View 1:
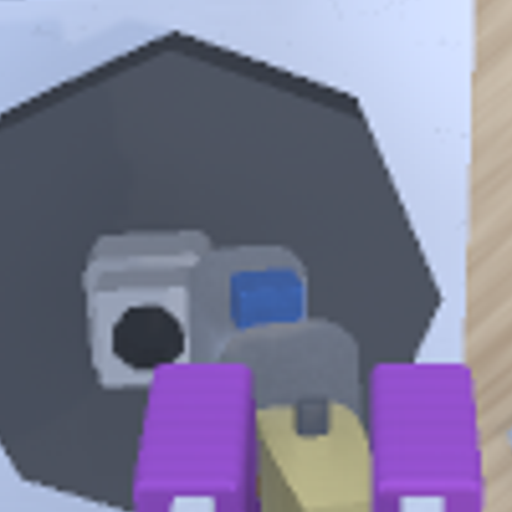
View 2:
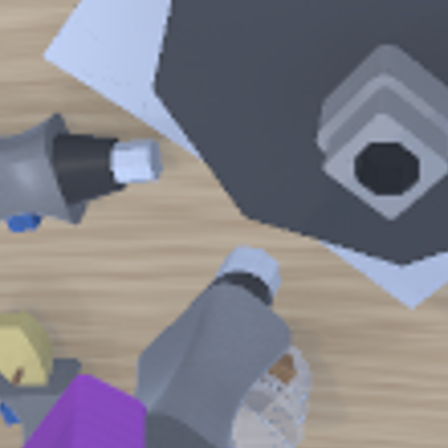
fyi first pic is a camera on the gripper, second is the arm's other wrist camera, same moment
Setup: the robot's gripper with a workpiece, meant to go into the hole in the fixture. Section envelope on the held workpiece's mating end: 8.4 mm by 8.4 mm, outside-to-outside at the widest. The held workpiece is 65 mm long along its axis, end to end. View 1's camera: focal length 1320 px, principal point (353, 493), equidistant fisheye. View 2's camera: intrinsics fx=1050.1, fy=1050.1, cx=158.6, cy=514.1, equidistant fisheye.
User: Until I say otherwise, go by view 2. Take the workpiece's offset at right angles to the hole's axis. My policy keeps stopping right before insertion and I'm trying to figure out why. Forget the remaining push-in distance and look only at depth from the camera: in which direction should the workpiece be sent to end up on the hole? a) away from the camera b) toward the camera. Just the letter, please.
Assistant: b
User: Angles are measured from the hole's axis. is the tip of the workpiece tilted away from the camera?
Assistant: yes
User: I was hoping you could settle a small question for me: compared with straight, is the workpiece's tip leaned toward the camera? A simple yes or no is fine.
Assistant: No
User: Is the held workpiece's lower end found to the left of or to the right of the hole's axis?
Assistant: Left
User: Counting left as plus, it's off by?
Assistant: 18 mm
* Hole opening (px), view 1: (147, 338)
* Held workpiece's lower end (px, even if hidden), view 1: (223, 297)
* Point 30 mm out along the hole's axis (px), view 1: (135, 430)
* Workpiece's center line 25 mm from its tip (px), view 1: (256, 370)
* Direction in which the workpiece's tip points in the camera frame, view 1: [-0.23, -0.45, 0.86]
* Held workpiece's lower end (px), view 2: (253, 269)
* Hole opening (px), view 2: (386, 169)
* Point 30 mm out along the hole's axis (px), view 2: (374, 287)
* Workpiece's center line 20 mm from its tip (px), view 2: (211, 353)
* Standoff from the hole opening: 23 mm
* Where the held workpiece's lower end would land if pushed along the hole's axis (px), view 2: (274, 182)
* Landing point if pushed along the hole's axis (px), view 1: (223, 239)
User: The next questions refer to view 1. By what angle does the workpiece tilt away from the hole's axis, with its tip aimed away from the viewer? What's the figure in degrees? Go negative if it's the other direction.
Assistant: 3
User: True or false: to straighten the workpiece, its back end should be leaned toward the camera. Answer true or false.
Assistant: false
